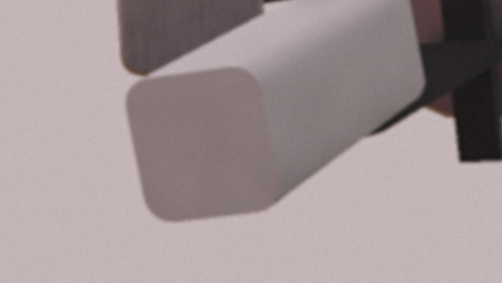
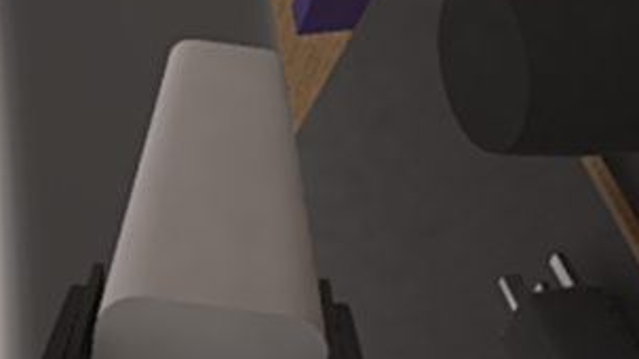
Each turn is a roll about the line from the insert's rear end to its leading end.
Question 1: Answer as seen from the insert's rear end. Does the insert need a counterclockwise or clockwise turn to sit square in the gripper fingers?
counterclockwise
